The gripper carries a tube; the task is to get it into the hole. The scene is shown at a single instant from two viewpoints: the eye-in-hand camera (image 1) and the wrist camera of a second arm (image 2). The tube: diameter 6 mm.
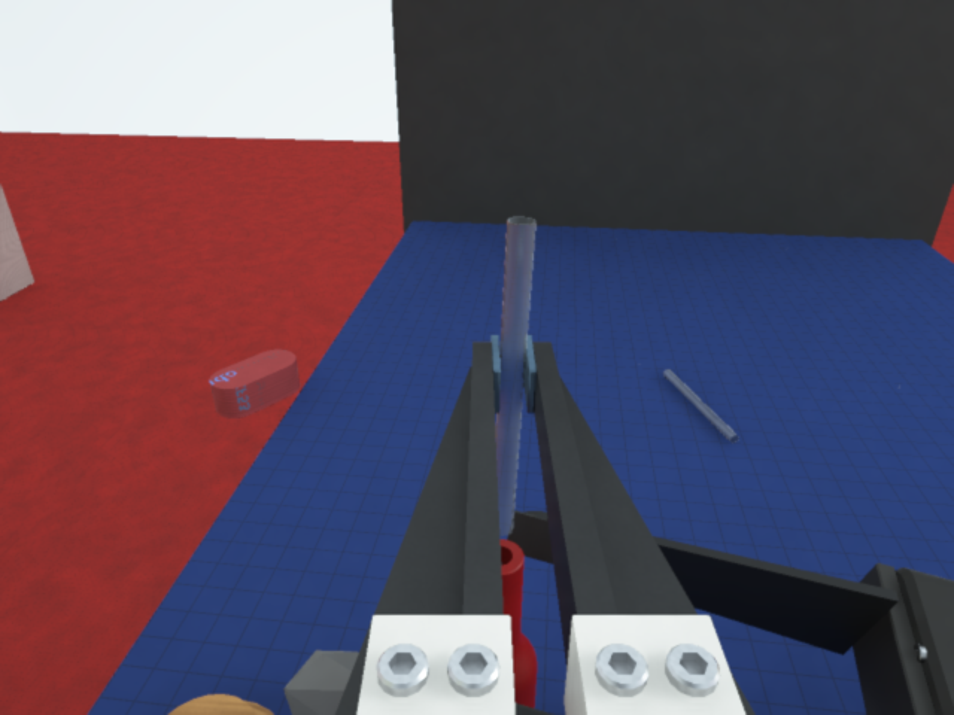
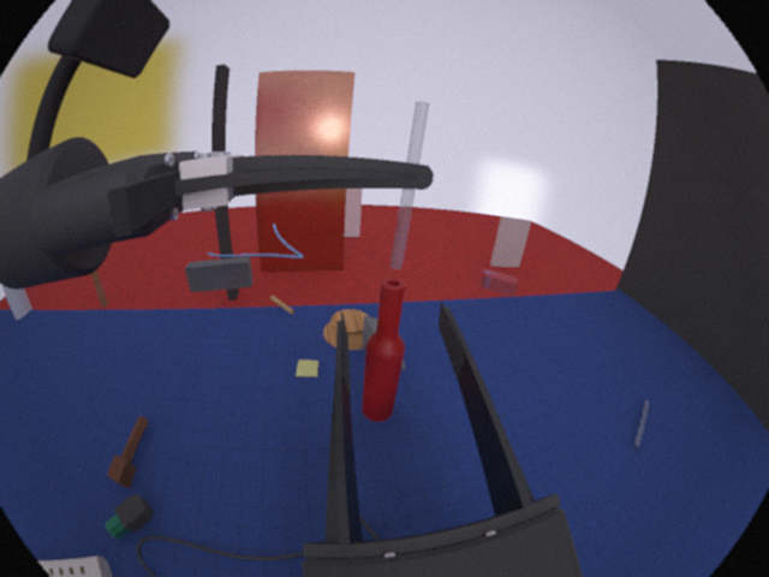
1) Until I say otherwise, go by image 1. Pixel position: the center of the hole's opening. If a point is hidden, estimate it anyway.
[499, 555]

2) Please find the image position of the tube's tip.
[501, 528]

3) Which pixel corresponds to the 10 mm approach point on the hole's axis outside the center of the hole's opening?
[500, 527]

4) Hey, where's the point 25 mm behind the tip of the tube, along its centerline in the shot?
[506, 448]

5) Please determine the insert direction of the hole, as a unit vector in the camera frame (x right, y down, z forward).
[0.00, 0.87, 0.49]

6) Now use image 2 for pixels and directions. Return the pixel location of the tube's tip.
[395, 266]

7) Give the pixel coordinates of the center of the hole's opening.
[393, 283]

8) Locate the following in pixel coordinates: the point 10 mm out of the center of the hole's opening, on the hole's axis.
[395, 265]

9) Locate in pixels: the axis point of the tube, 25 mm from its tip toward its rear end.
[403, 220]

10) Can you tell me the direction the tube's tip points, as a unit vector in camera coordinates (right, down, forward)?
[-0.13, 0.86, 0.50]

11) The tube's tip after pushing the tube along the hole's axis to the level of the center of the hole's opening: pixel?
[393, 283]

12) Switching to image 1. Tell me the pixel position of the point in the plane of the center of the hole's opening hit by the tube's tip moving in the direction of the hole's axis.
[501, 554]

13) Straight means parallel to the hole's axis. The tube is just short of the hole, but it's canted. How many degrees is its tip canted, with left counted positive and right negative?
+1.8°

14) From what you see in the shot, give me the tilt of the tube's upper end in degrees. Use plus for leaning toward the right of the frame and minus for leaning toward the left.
1.8°

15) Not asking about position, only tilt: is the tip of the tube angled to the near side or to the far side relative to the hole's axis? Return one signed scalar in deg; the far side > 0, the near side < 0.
-2.2

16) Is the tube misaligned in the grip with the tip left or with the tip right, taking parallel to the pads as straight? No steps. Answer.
left

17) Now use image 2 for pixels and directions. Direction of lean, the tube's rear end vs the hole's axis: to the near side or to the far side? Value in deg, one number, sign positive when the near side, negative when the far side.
0.9
